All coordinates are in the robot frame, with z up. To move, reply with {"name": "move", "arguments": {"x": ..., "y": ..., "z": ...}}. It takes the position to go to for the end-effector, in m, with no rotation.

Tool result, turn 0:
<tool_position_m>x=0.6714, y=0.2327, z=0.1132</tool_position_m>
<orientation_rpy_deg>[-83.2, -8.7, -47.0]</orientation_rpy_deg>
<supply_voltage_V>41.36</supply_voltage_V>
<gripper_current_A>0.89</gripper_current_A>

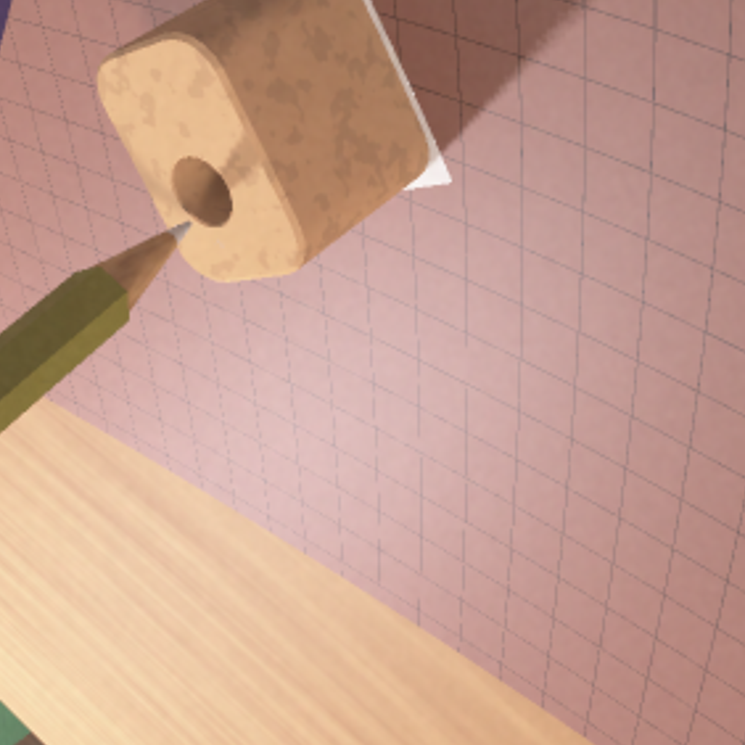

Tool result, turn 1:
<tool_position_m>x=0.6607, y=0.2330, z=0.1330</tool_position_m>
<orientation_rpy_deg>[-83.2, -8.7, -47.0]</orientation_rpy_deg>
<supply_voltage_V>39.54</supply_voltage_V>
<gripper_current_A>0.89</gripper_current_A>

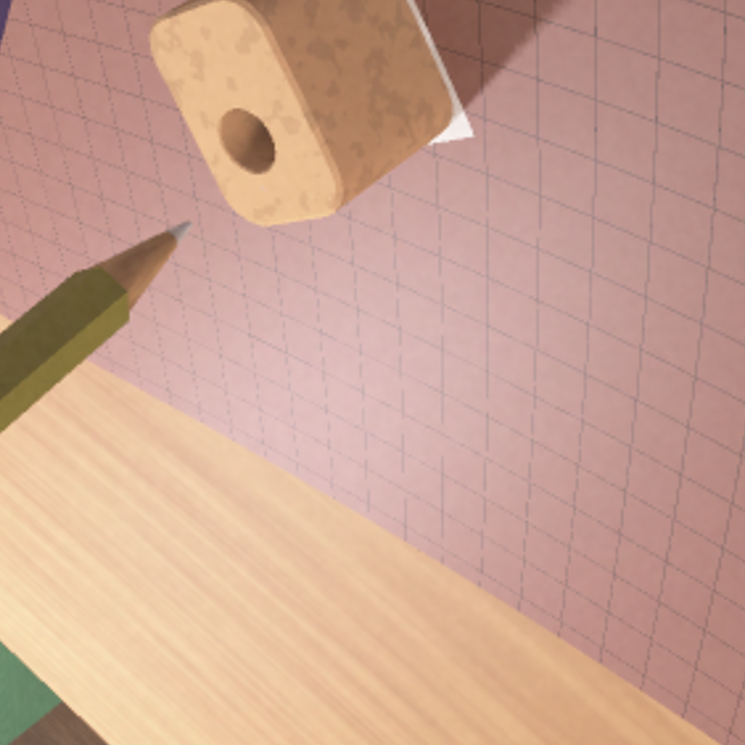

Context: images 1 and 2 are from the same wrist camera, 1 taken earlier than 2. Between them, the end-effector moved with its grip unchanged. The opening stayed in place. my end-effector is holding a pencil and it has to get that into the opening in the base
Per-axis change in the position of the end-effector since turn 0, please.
x=-0.0107, y=0.0003, z=0.0198
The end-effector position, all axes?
x=0.6607, y=0.2330, z=0.1330
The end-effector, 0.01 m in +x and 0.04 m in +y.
{"name": "move", "arguments": {"x": 0.6707, "y": 0.2730, "z": 0.1330}}
